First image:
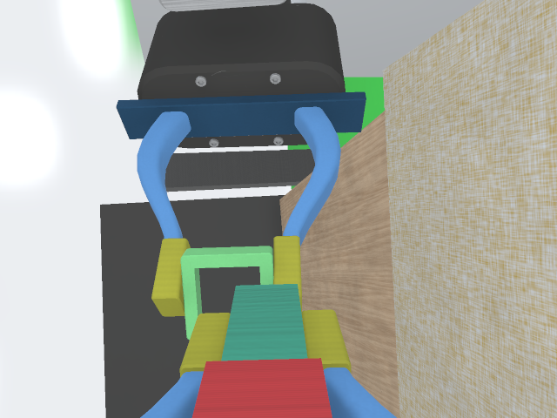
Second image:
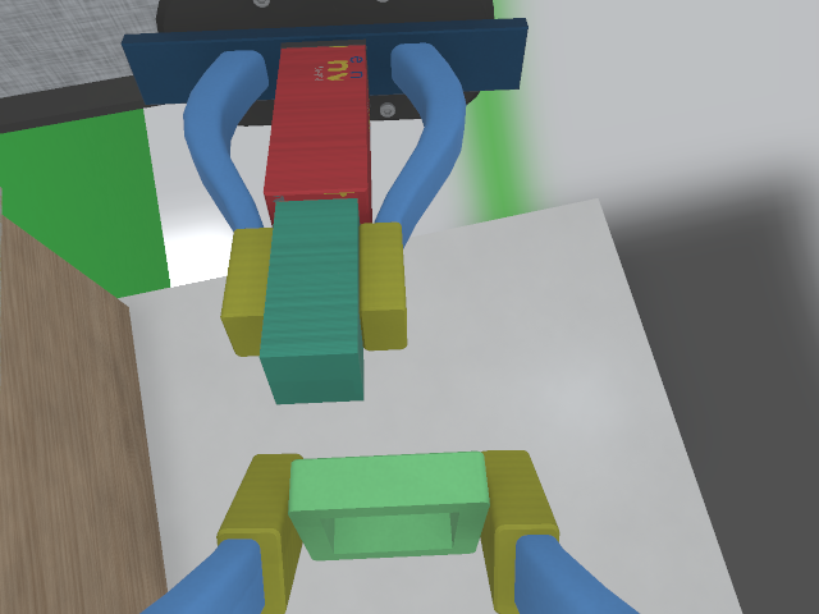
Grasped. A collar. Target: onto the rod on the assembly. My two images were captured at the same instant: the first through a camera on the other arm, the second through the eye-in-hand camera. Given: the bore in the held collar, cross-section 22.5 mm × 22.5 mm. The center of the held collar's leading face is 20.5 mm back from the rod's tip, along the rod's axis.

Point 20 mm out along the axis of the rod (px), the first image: (268, 285)
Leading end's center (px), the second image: (390, 487)
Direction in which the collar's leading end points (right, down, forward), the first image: [0.00, 0.20, -0.98]
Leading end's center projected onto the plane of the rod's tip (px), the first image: (222, 328)
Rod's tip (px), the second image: (314, 380)
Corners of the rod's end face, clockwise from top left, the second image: (259, 357), (357, 353), (364, 400), (276, 404)

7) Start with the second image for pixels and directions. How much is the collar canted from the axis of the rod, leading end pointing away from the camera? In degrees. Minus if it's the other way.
-2.1

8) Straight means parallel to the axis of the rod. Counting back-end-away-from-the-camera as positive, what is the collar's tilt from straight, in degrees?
2.1 degrees
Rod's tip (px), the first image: (267, 312)

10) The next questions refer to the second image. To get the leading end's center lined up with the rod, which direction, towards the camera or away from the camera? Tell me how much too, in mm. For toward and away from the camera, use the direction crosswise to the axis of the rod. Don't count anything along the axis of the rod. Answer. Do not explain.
Towards, 3.5 mm

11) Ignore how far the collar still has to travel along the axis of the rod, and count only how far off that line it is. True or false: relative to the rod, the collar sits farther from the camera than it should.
True
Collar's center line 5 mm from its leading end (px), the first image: (230, 292)

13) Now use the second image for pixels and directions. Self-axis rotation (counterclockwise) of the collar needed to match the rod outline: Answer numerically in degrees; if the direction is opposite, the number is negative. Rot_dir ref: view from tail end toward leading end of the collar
0.0

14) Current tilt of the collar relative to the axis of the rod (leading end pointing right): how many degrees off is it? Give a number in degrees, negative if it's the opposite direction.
-0.1
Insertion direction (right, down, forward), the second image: [-0.04, -0.80, 0.60]
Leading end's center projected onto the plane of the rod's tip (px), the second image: (386, 388)
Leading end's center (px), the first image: (228, 298)

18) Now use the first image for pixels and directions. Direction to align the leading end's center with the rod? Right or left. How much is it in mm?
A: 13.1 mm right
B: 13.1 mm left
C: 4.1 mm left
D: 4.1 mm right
A
